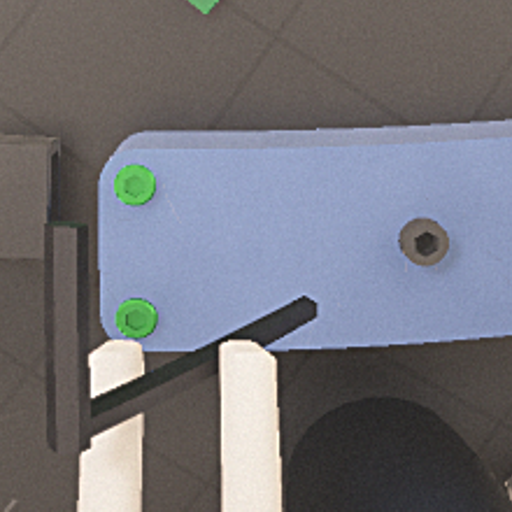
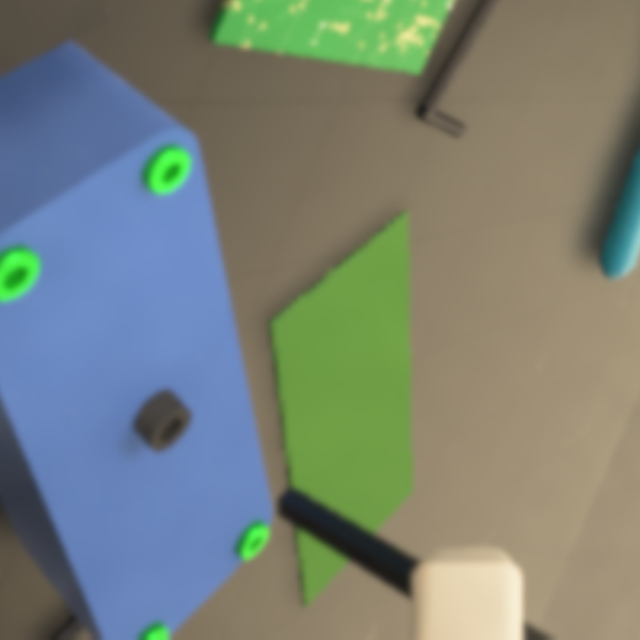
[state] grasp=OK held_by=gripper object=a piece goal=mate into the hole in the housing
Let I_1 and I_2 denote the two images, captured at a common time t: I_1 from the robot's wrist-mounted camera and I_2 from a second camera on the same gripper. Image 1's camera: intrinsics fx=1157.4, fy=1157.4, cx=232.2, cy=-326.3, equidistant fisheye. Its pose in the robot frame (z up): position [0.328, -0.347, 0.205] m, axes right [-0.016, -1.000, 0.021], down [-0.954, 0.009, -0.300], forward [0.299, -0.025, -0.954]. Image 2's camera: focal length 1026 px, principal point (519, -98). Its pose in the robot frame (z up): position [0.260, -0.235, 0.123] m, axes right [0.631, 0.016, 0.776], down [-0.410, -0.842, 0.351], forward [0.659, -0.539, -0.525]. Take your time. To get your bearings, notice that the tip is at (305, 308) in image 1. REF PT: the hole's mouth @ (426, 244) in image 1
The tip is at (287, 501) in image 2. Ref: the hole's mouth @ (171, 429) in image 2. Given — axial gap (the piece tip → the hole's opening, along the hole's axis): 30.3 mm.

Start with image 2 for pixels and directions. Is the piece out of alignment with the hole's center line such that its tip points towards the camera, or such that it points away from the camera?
away

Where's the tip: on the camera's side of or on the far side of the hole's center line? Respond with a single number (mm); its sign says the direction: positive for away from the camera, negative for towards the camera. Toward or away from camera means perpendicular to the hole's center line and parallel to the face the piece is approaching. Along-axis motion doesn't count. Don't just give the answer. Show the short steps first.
Image 2: tip at (287, 501), hole at (171, 429)
Image 1: tip at (305, 308), hole at (426, 244)
Let g be the gap along the axis, d the offset away from image 2's camera, and s the offset to the right in image 2
s ≈ 3.6 mm
In image 2 it looks 15.5 mm out along the axis: 0.86 g + 0.52 d - 0.01 s = 15.5
In image 1 it looks -15.9 mm across the axis (right is positive): 0.88 d + 0.48 s = -15.9
Solving: g = 30.2 mm, d = -20.0 mm
Answer: -20.0
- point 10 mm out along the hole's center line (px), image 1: (439, 256)
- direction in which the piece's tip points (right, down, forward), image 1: [0.43, 0.28, 0.86]
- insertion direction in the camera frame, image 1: [-0.02, 0.30, 0.95]
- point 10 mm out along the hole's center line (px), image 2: (214, 474)
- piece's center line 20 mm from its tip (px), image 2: (395, 567)
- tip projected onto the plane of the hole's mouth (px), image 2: (136, 350)
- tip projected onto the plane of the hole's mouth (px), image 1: (288, 260)

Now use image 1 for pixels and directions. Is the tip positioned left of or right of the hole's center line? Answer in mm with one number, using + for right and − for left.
-20.3

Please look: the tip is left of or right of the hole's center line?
left
